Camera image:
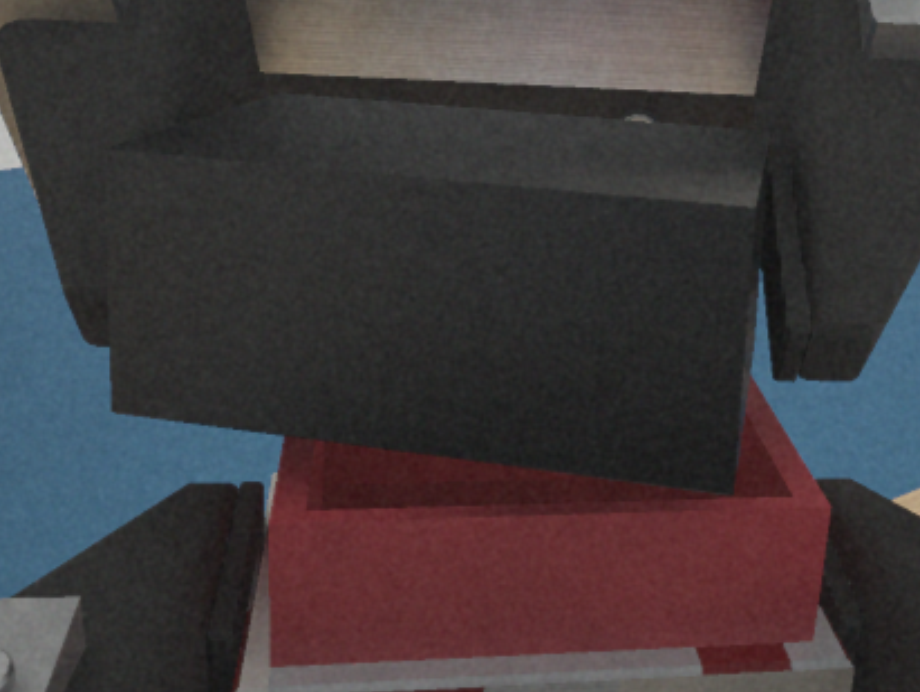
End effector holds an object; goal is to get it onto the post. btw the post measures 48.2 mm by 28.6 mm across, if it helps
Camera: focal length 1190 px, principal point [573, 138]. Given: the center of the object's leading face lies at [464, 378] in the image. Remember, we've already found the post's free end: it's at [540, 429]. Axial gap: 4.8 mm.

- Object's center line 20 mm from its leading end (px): [471, 173]
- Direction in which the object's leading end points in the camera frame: [-0.05, 0.98, 0.19]
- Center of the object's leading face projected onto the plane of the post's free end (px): [463, 424]

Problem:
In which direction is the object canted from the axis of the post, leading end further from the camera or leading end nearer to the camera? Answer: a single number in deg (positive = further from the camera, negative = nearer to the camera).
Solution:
-5

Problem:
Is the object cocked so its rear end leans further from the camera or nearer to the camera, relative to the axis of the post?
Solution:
Further

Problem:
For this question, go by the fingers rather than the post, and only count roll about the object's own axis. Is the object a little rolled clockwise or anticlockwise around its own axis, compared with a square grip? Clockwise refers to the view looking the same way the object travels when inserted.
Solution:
Clockwise

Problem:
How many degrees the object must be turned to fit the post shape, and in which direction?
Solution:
19° counterclockwise

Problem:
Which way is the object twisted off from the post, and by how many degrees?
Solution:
Clockwise, 19°
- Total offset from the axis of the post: 7 mm
